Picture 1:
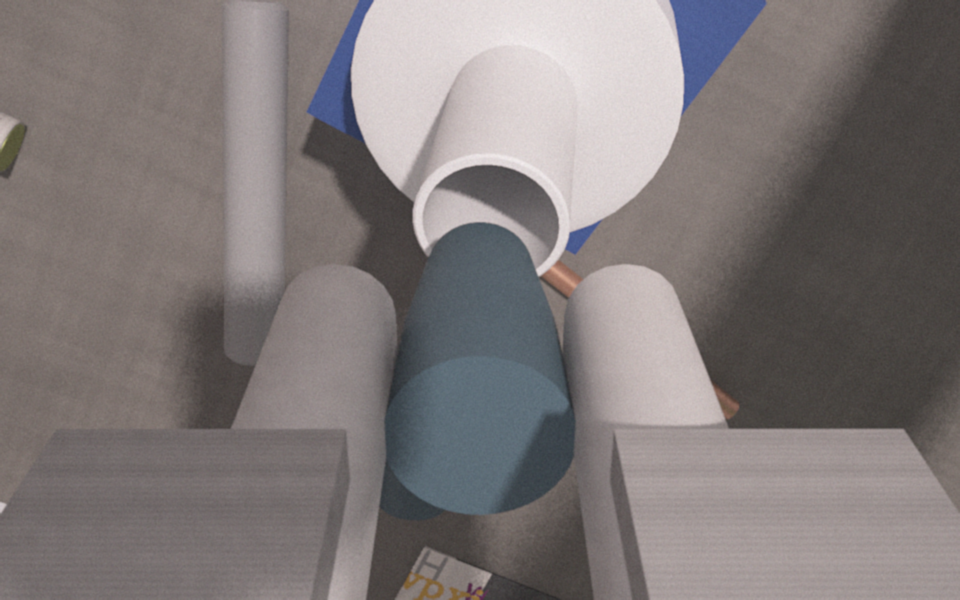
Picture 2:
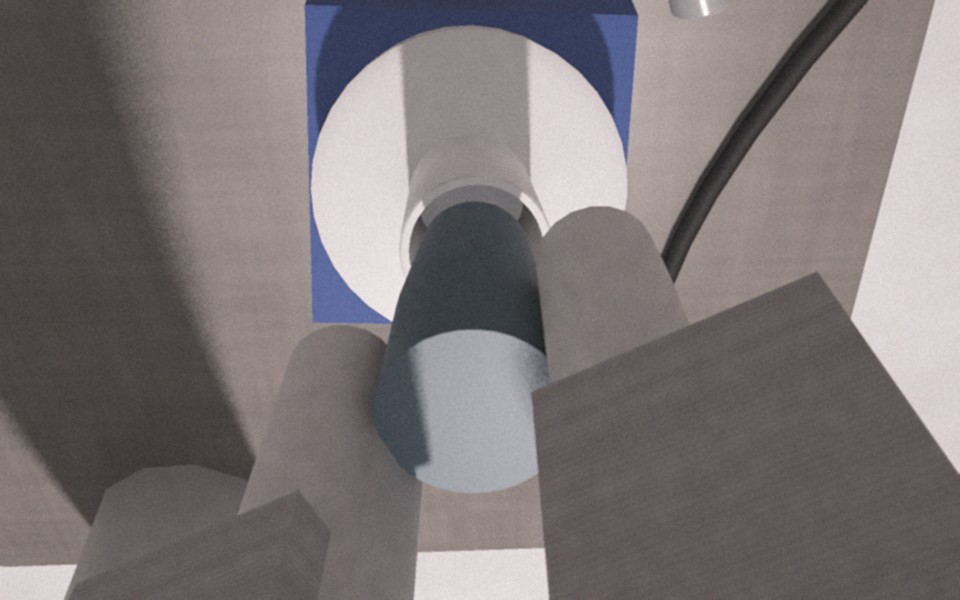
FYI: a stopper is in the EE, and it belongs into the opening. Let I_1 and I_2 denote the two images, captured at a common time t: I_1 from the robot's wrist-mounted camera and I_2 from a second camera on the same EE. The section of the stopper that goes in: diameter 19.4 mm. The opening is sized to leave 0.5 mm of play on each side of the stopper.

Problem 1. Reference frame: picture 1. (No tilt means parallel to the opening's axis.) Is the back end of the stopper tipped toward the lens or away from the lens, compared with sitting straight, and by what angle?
Toward the lens, 9°
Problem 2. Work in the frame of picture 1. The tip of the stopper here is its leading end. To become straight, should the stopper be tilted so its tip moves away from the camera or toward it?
It should be tilted so its tip moves toward the camera.
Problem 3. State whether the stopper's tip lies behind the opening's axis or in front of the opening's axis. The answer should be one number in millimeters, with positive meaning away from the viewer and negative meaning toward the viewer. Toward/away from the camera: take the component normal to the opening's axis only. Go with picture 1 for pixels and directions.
2
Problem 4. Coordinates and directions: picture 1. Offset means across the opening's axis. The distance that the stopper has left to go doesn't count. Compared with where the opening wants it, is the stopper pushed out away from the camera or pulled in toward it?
Pushed out
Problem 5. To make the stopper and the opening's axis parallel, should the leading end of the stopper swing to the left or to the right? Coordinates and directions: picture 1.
Right
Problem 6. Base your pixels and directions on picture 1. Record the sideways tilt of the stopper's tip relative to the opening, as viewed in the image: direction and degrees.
Left, 5°
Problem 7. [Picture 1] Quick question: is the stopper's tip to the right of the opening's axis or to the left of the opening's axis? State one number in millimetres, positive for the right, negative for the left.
0
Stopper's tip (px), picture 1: (479, 270)
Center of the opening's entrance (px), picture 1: (490, 225)
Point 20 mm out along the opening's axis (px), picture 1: (474, 307)
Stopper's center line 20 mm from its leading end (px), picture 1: (479, 342)
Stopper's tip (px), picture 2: (474, 250)
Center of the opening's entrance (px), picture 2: (476, 251)
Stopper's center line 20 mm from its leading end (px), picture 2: (473, 321)
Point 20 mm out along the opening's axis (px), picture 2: (481, 292)
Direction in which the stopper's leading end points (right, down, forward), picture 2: [0.00, -0.47, 0.88]
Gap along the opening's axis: 8 mm
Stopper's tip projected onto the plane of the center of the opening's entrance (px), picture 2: (473, 236)
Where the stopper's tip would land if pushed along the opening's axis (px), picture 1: (486, 238)
